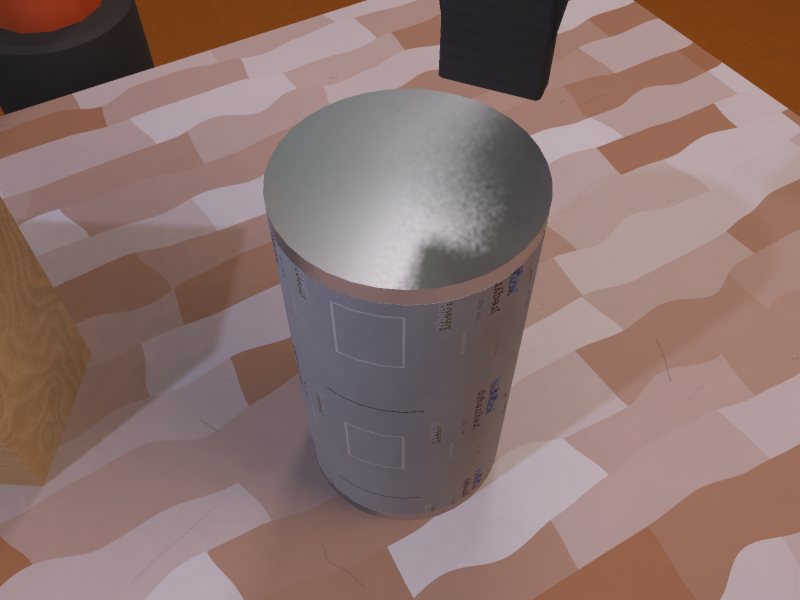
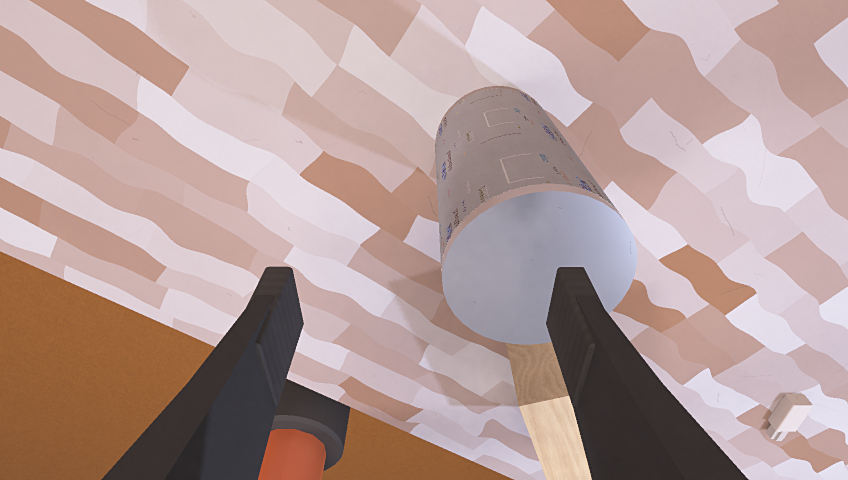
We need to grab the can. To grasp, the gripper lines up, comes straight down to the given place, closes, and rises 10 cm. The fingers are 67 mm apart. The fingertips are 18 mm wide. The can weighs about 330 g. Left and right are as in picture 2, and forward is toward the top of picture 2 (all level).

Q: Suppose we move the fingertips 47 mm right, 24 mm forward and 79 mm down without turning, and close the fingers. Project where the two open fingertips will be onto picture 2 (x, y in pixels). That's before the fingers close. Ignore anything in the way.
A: [460, 114] and [633, 114]

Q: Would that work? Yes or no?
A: No

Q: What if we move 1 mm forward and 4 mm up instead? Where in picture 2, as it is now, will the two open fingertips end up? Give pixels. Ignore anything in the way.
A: [294, 305] and [555, 305]

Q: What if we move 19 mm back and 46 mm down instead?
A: [335, 254] and [514, 254]

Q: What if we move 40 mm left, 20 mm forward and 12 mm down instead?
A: [148, 210] and [402, 210]

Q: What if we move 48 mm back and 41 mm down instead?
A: [341, 321] and [507, 321]

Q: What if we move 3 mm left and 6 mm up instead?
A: [281, 311] and [543, 311]

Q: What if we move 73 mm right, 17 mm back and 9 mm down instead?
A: [555, 320] and [776, 320]
